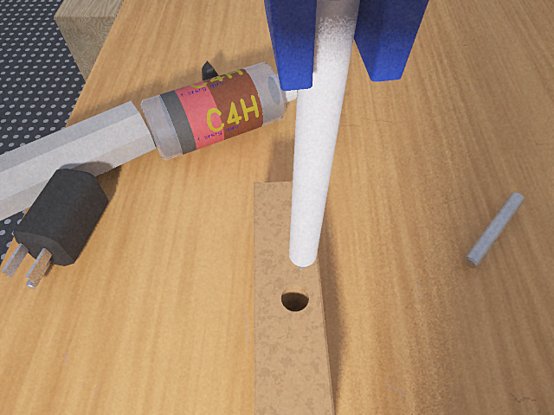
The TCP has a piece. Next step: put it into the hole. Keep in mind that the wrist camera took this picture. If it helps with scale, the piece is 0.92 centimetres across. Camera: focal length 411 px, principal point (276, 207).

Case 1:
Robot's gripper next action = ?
Shift the piece 2 mm to the left and 2 mm toward the viewer. Then guide it straight in.
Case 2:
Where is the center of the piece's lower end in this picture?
(301, 269)
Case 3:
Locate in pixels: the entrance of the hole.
(294, 298)
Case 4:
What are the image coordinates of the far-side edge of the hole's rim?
(295, 285)
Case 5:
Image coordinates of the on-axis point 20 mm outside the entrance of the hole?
(295, 276)
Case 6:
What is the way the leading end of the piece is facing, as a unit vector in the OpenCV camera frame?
[0.00, 0.56, 0.83]
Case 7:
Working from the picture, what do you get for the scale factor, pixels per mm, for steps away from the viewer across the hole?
2.4
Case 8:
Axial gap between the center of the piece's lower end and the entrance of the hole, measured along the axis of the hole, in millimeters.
22 mm
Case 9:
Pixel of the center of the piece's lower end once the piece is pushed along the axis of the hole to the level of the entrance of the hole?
(299, 294)
